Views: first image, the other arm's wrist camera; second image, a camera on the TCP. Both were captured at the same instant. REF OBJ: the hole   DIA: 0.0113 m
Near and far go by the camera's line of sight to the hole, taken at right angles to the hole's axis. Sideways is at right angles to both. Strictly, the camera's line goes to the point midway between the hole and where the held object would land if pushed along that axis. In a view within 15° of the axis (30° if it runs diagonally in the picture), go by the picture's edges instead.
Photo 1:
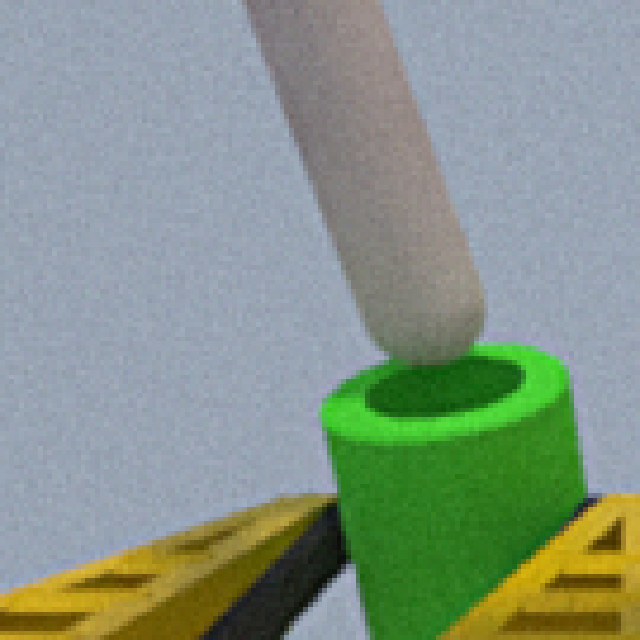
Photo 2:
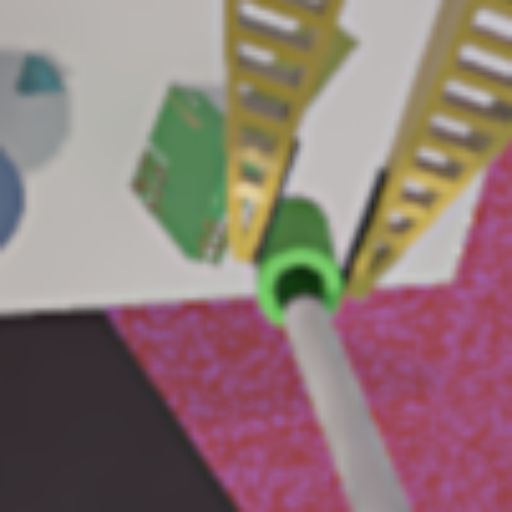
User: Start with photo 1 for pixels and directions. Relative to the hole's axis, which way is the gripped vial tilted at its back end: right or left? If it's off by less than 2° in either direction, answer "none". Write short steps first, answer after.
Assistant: Tip at (444, 361)
20 mm back along its center line: (351, 109)
If it were straight, that would be at (397, 109)
The difference has a component of 45.9 px left
At about 15.01 px/mm, that's 45.9 / 15.01 = 3.1 mm
Its back end leans asin(3.1 / 20) = 9° that way, so its tip points right
So: left
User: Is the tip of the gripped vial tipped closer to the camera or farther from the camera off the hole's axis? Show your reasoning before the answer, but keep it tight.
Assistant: If it were straight, the gripped vial would be seen about 68° from end-on
It's seen about 84° from end-on
Its back end leans 84 - 68 = 16° farther from the camera, so its tip points closer to the camera
So: closer
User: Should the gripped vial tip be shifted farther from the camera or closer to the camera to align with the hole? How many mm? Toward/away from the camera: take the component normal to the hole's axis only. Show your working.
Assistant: Photo 1: tip at (444, 361), hole at (446, 386)
Photo 2: tip at (301, 307), hole at (300, 290)
Let g be the gap along the axis, d the offset away from photo 1's camera, and s the offset to the right in photo 1
s ≈ 0.2 mm
In photo 1 it looks 1.9 mm out along the axis: 0.92 g + 0.38 d = 1.9
In photo 2 it looks 3.5 mm out along the axis: 0.33 g + 0.94 d + 0.03 s = 3.5
Solving: g = 0.6 mm, d = 3.5 mm
So: closer, 3.5 mm
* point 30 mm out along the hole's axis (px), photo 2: (305, 345)
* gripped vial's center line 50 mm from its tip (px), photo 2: (365, 470)
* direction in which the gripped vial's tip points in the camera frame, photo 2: [-0.31, -0.58, 0.75]
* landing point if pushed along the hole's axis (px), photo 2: (301, 306)
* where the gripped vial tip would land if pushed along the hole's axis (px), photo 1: (445, 369)
